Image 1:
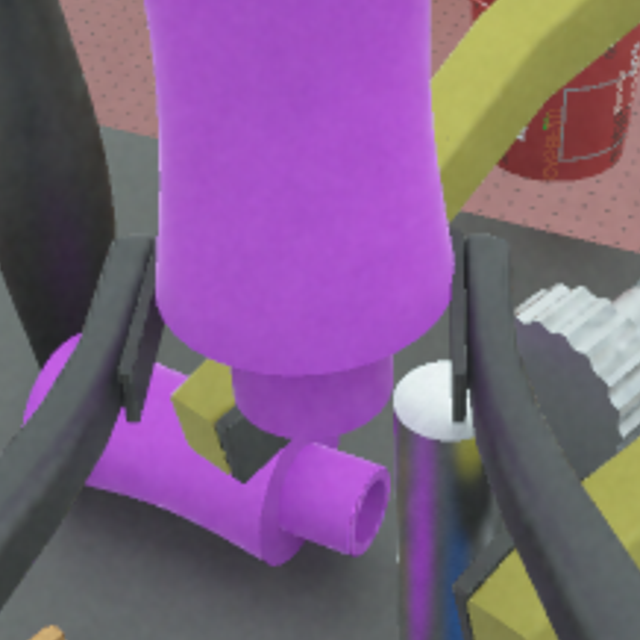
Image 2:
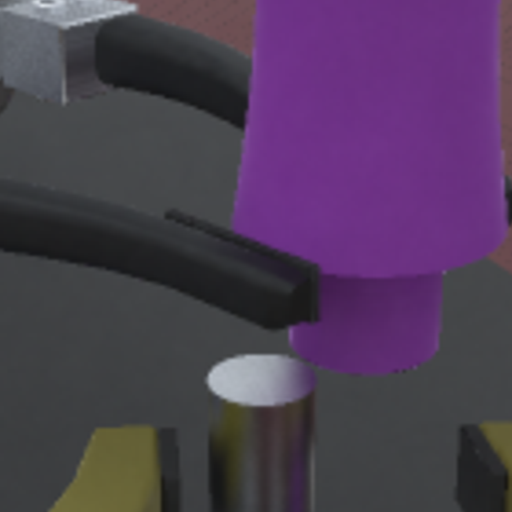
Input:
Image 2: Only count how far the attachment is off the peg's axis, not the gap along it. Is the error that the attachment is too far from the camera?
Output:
Yes
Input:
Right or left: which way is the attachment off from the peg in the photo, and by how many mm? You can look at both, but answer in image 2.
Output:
Right, 12 mm
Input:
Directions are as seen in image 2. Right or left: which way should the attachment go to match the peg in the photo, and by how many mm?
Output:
Left, 12 mm
